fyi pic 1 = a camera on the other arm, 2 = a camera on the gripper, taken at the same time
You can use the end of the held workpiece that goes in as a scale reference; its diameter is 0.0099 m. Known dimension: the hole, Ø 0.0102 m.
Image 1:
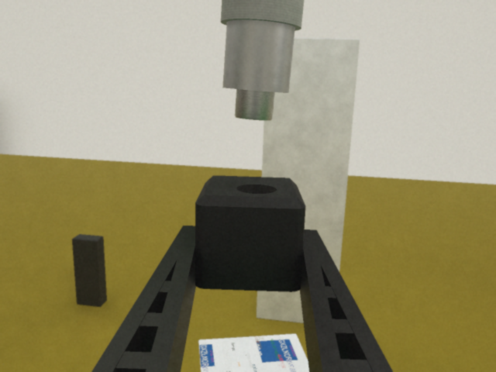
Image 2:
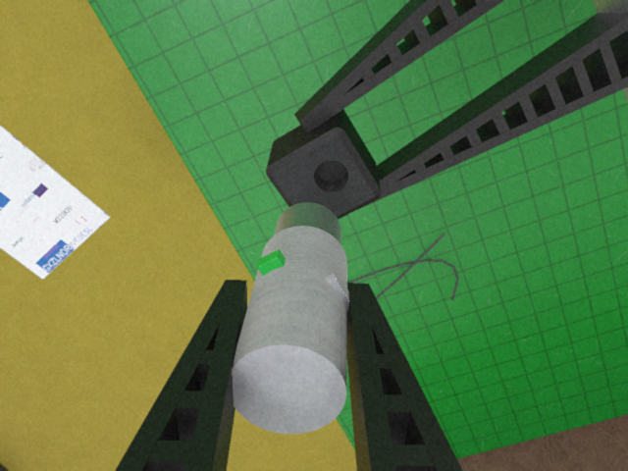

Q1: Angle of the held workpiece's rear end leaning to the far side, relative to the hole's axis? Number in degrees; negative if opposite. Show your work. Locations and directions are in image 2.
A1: Tip at x=310, y=219
50 mm back along its center line: x=293, y=338
If it were straight, that would be at x=301, y=346
The difference has a component of 7.5 px to the near side
At about 3.98 px/mm, that's 7.5 / 3.98 = 1.9 mm
Its rear end leans asin(1.9 / 50) = 2° that way, so its tip points to the far side
So: -2

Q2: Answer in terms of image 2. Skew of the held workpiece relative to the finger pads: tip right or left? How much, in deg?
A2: Right, 4°

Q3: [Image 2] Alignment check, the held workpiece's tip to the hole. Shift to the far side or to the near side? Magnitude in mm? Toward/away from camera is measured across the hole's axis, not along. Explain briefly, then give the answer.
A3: Image 2: tip at x=310, y=219, hole at x=331, y=176
Image 1: tip at x=253, y=118, hole at x=256, y=188
Let g be the gap along the axis, d the offset away from image 2's camera, and s the offset to the right in image 2
s ≈ -5.5 mm
In image 2 it looks 11.5 mm out along the axis: 0.42 g + 0.91 d + 0.04 s = 11.5
In image 1 it looks 18.2 mm out along the axis: 0.97 g + 0.12 d - 0.2 s = 18.2
Solving: g = 17.0 mm, d = 5.0 mm
So: Near side, 5.0 mm

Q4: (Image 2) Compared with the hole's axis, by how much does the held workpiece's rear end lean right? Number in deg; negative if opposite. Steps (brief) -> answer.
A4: Tip at x=310, y=219
50 mm back along its center line: x=293, y=338
If it were straight, that would be at x=301, y=346
The difference has a component of 8.1 px left
At about 5.23 px/mm, that's 8.1 / 5.23 = 1.5 mm
Its rear end leans asin(1.5 / 50) = 2° that way, so its tip points right
So: -2

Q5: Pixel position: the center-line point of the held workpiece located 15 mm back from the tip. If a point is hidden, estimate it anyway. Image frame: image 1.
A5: x=258, y=58

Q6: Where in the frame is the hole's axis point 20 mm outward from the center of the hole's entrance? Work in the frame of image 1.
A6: x=259, y=108

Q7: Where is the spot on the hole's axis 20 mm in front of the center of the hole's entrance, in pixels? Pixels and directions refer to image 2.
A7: x=331, y=208

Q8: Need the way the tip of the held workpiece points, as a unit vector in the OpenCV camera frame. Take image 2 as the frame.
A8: [0.06, -0.48, 0.88]

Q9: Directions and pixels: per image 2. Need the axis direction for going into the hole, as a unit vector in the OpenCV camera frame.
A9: [0.03, -0.51, 0.86]

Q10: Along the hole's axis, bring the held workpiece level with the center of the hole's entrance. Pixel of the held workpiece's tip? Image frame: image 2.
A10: x=312, y=191

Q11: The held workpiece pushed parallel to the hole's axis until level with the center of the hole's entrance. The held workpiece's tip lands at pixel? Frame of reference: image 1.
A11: x=251, y=182

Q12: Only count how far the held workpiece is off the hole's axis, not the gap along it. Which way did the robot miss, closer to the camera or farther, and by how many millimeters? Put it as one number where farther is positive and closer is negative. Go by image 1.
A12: +7.5 mm
